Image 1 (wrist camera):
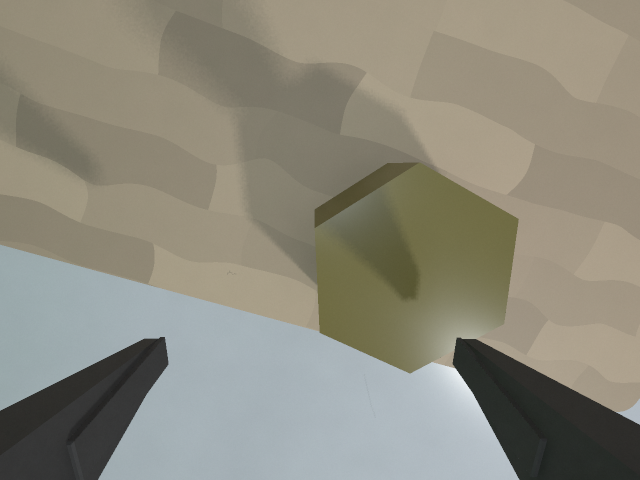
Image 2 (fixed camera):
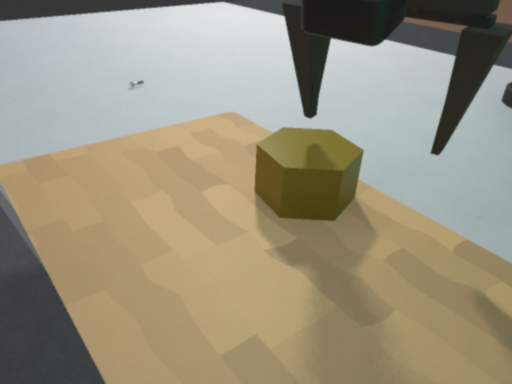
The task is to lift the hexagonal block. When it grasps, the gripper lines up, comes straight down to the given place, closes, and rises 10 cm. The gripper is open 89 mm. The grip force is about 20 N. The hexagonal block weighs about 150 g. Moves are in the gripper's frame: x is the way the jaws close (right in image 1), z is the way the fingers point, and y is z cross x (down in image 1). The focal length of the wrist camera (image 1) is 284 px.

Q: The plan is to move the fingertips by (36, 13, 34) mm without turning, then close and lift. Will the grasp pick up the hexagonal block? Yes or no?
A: No
